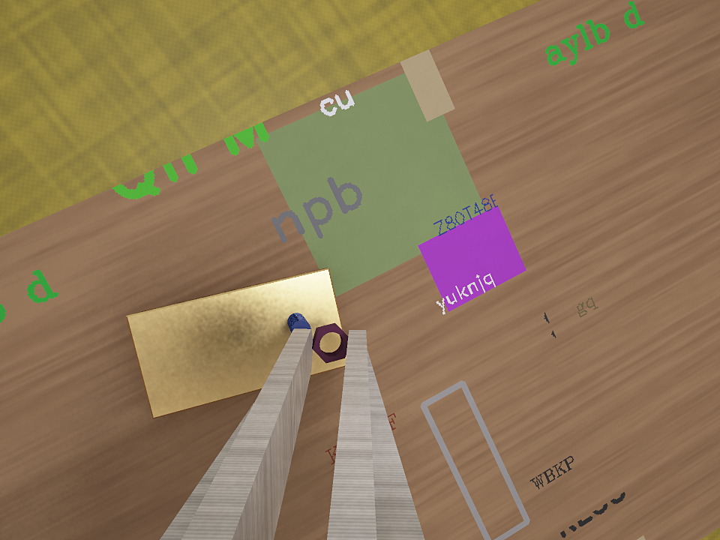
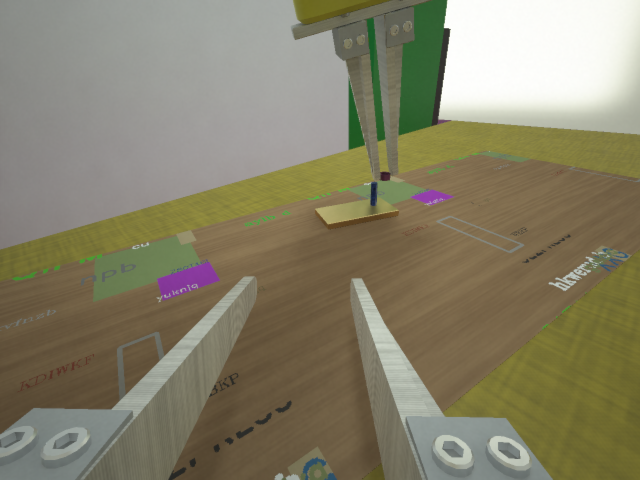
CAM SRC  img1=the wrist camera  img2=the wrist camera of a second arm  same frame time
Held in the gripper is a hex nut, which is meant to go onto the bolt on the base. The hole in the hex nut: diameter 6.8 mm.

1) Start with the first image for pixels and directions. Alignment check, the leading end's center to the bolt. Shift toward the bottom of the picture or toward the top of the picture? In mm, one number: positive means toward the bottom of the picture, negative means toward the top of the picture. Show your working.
Leading end at [329, 341], bolt at [301, 330]
Gap along the axis ≈ 3.5 mm
Pushed straight on, it lands at [327, 339]
Its miss has a component of 9.5 px toward the bottom of the picture
Scale that way ≈ 3.39 px/mm
Offset = 9.5 / 3.39 = 2.8 mm
Answer: -2.8

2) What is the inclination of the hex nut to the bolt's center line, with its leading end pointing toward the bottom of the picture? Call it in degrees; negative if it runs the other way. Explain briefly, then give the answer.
Leading end at [329, 341]
10 mm back along its center line: [334, 347]
If it were straight, that would be at [334, 347]
The difference has a component of 0.9 px toward the bottom of the picture
At about 3.68 px/mm, that's 0.9 / 3.68 = 0.2 mm
Its back end leans asin(0.2 / 10) = 1° that way, so its leading end points toward the top of the picture
Answer: -1

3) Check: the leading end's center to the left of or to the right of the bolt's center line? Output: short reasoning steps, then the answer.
Leading end at [329, 341], bolt at [301, 330]
Gap along the axis ≈ 3.5 mm
Pushed straight on, it lands at [327, 339]
Its miss has a component of 26.3 px to the right
Scale that way ≈ 3.4 px/mm
Offset = 26.3 / 3.4 = 7.7 mm
Answer: right

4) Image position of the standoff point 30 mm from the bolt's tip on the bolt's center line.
[311, 348]

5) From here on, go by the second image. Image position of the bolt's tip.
[374, 182]

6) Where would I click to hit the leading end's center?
[384, 179]

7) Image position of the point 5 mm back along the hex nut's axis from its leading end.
[384, 173]

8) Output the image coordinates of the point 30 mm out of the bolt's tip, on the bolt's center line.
[376, 147]

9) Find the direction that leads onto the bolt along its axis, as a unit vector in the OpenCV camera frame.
[0.04, 0.87, 0.50]

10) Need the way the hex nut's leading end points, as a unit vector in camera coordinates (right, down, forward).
[0.03, 0.86, 0.52]

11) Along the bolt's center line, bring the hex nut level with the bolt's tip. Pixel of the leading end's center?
[384, 183]
